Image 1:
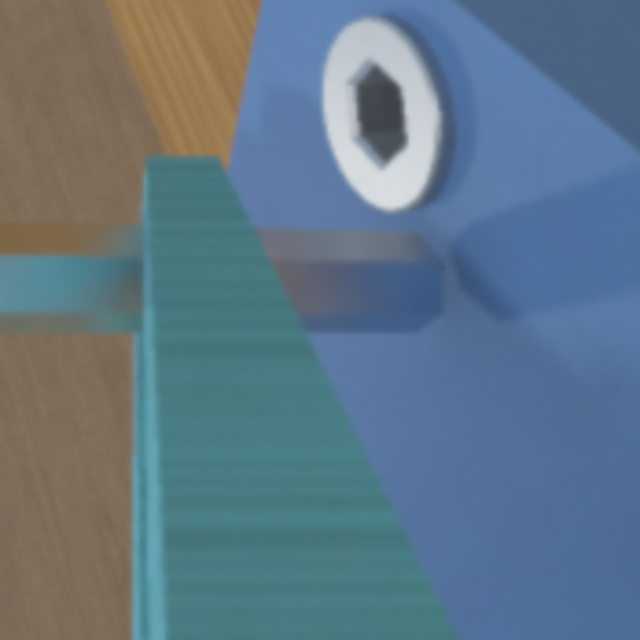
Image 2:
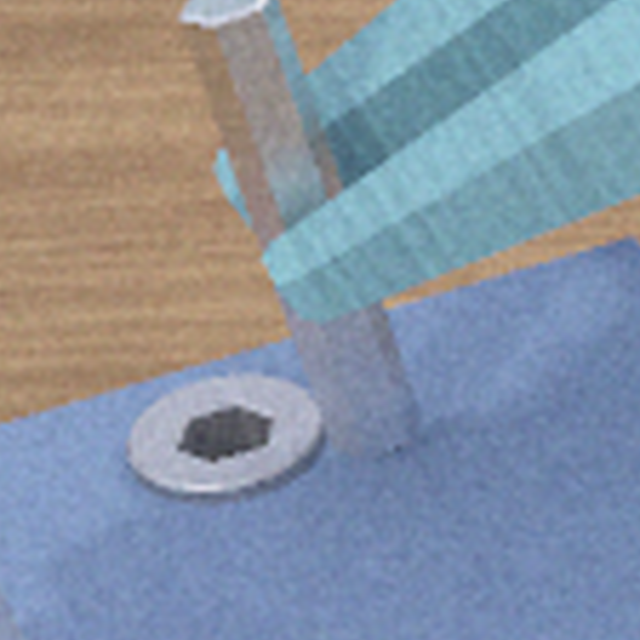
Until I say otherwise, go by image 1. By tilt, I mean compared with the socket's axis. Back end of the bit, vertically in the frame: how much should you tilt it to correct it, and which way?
8.4°, down

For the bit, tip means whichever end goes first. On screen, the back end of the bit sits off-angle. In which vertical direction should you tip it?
Down

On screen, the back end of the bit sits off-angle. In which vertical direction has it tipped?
Up

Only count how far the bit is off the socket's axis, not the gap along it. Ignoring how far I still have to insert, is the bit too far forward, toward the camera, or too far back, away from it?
It's too far forward.

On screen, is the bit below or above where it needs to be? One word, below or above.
below
